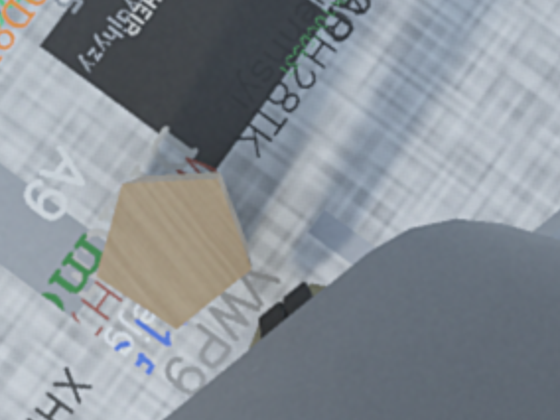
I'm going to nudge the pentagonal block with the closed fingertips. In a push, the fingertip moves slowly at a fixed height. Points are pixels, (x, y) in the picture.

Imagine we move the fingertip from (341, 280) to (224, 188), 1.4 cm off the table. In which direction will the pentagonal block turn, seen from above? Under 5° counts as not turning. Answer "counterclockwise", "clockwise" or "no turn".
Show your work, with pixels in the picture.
In the picture, it goes mostly left.
The center of mass is at (178, 236).
The push's line passes above the center of mass.
Pushing left, above the center of mass, turns it counterclockwise.
Answer: counterclockwise
